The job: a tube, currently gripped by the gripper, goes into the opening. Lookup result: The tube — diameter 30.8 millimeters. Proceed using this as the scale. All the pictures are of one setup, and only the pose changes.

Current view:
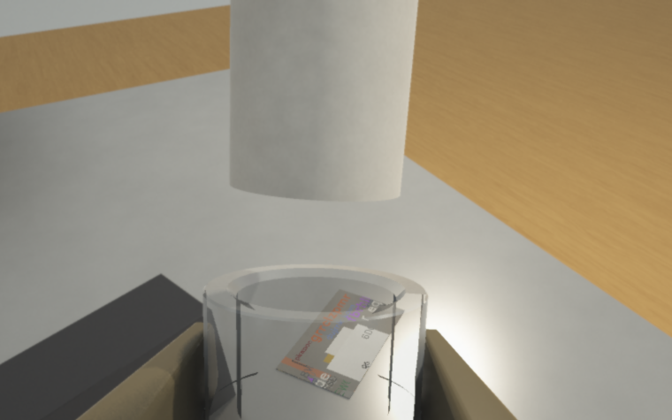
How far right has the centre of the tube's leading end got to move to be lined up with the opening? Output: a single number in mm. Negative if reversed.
0.7
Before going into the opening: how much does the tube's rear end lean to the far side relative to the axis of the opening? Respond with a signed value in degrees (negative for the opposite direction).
-4
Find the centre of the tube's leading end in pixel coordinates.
(316, 187)
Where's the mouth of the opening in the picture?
(317, 286)
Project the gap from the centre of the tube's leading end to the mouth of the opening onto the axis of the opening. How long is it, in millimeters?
19.3 mm

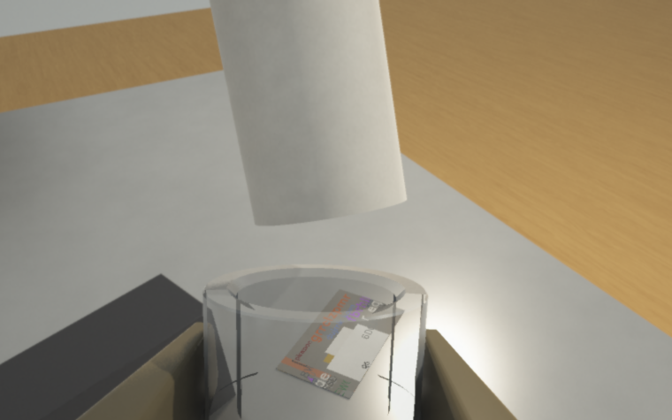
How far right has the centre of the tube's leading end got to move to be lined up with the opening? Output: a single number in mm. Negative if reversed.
-2.3
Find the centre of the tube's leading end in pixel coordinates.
(331, 210)
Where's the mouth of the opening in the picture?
(317, 286)
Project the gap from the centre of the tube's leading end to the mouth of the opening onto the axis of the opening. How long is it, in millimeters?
14.4 mm

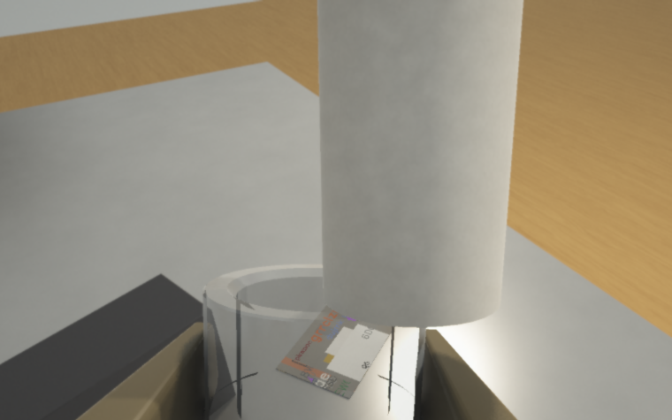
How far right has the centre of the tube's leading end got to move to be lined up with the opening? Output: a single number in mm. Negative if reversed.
-17.3
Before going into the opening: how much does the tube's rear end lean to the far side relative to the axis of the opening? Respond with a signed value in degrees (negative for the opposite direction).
-3
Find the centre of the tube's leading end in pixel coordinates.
(410, 295)
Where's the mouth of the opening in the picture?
(317, 286)
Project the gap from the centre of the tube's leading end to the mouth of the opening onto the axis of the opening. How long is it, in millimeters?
1.7 mm

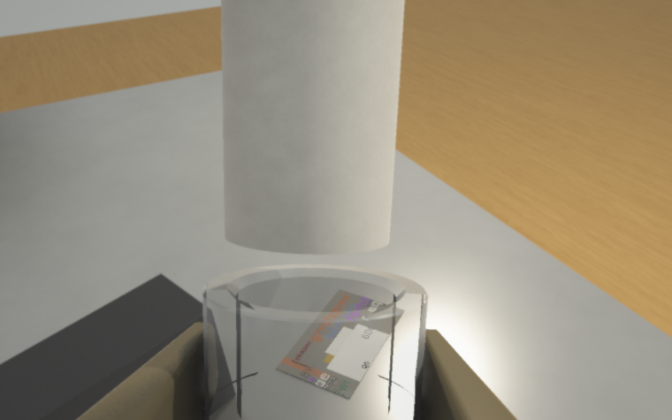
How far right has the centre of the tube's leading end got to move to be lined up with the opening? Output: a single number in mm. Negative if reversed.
2.0
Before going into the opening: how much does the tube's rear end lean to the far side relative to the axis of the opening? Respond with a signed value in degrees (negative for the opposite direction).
-2
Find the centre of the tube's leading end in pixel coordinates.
(308, 236)
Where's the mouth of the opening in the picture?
(317, 286)
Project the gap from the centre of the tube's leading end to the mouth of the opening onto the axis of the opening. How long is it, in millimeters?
10.0 mm
